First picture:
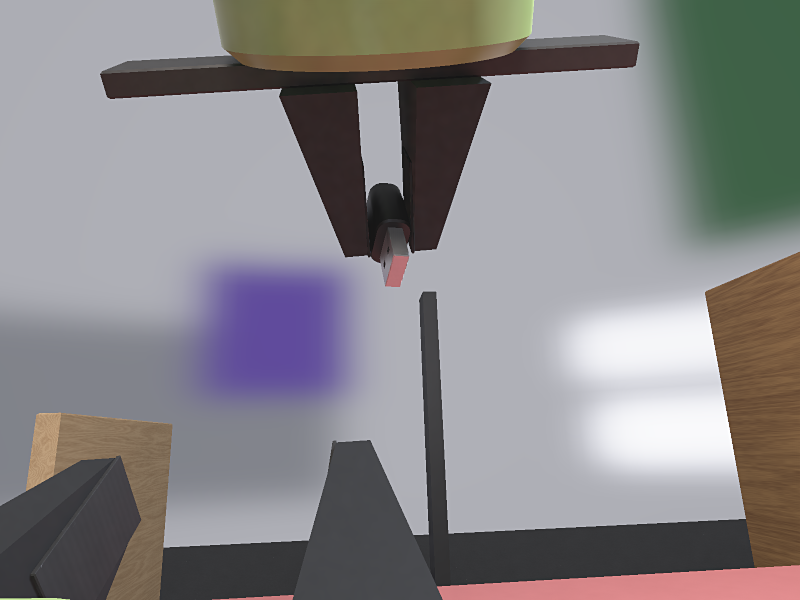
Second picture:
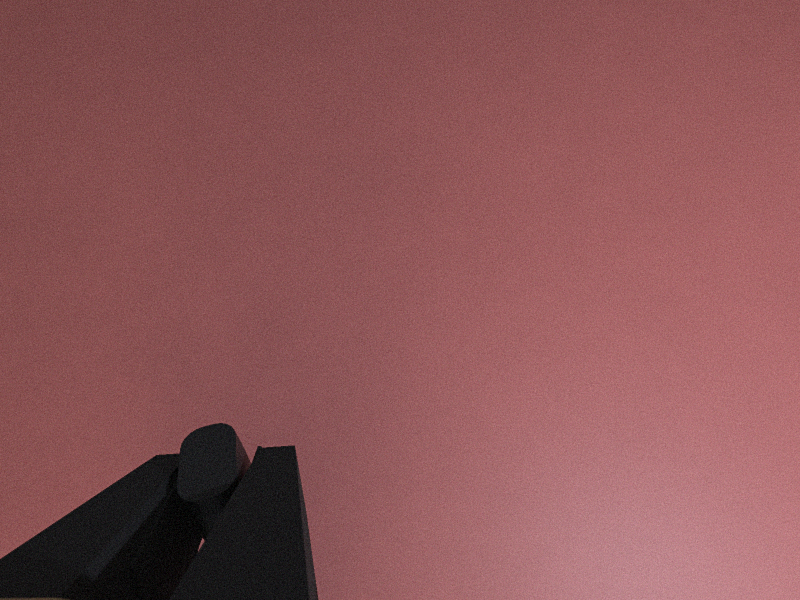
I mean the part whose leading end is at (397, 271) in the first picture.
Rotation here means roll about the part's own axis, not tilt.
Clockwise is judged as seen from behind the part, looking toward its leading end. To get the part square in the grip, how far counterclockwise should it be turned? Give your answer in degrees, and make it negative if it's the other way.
-13
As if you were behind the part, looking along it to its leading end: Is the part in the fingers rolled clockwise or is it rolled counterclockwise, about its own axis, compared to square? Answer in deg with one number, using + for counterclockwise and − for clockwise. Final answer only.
13
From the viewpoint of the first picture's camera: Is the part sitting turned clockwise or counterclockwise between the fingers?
Clockwise
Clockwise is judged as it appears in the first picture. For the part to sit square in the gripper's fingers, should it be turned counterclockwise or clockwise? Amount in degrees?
Counterclockwise, 13 deg
